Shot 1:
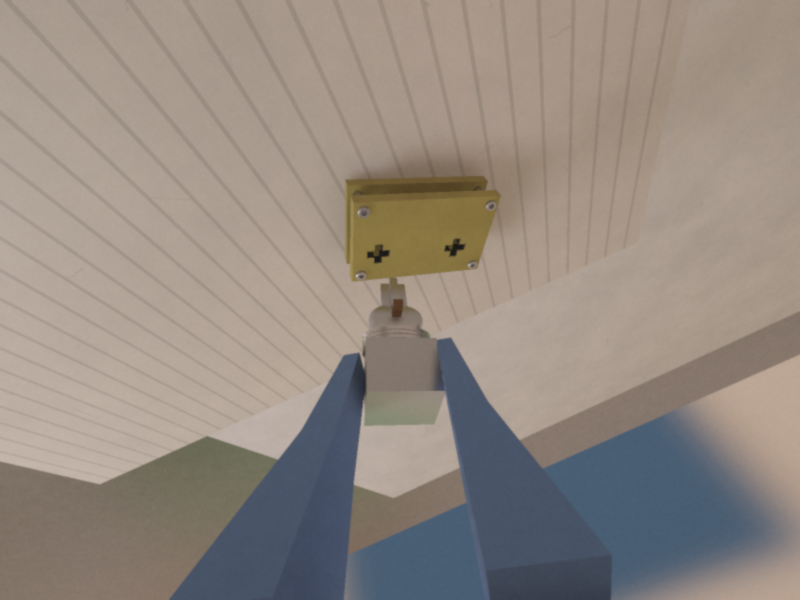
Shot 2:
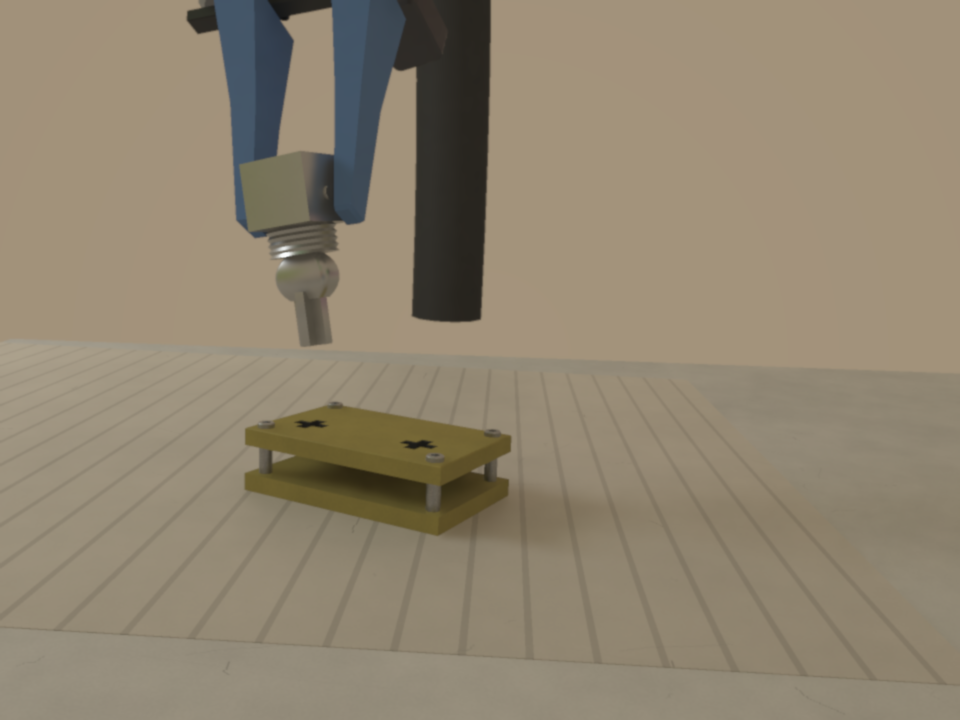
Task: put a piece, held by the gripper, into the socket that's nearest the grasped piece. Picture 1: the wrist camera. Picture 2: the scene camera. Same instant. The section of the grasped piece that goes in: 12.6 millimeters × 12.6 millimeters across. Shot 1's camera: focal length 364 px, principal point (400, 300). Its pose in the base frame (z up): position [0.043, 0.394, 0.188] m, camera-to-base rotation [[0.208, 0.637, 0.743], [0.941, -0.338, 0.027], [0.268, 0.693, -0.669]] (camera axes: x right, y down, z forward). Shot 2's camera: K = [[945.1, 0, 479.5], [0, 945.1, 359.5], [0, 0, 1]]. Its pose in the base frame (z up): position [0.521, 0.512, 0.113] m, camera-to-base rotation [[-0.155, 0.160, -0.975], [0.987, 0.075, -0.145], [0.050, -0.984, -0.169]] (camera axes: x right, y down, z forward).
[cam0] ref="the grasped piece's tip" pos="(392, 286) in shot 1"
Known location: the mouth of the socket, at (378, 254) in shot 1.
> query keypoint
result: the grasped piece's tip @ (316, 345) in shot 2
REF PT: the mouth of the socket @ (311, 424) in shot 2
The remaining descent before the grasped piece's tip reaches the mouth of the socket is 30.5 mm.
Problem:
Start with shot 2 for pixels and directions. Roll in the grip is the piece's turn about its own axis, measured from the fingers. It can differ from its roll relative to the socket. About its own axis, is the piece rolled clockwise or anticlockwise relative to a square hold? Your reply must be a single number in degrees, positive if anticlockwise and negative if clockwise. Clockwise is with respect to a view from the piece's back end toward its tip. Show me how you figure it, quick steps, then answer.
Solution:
Across its tip, its midline runs from (304, 346) to (329, 343)
Square in the fingers, that would run from (301, 346) to (331, 343)
So it's rolled about 15° clockwise
Answer: -15
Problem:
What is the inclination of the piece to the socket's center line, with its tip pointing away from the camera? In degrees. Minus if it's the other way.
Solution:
-7
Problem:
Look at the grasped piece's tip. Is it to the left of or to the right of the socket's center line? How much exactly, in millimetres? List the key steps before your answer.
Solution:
Tip at (316, 345), socket at (311, 424)
Gap along the axis ≈ 30.5 mm
Pushed straight in, it lands at (314, 422)
Its miss has a component of 3.6 px to the right
Scale that way ≈ 2.63 px/mm
Offset = 3.6 / 2.63 = 1.4 mm
Answer: Right, 1.4 mm
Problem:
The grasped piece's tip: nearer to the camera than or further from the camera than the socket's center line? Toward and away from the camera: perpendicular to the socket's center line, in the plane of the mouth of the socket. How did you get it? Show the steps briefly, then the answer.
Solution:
Shot 2: tip at (316, 345), socket at (311, 424)
Shot 1: tip at (392, 286), socket at (378, 254)
Let g be the gap along the axis, d the offset away from shot 2's camera, and s the offset to the right in shot 2
s ≈ 1.4 mm
In shot 2 it looks 30.1 mm out along the axis: 0.97 g + 0.24 d = 30.1
In shot 1 it looks 18.1 mm out along the axis: 0.64 g - 0.73 d - 0.23 s = 18.1
Solving: g = 30.6 mm, d = 1.6 mm
Answer: Further
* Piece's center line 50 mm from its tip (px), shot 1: (399, 365)
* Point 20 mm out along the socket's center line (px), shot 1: (386, 276)
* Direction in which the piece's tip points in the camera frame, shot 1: [-0.08, -0.70, 0.71]
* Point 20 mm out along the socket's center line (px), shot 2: (312, 373)
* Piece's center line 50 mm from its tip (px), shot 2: (298, 213)
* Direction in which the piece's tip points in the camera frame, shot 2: [0.12, 0.99, 0.07]
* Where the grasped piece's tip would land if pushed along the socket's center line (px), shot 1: (378, 251)
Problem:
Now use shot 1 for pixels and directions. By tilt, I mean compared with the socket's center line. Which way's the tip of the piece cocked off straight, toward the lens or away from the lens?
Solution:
Away
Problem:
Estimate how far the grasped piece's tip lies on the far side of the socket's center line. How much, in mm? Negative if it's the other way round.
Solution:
-2.1
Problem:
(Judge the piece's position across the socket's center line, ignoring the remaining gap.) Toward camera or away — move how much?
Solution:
2.1 mm away from the camera.
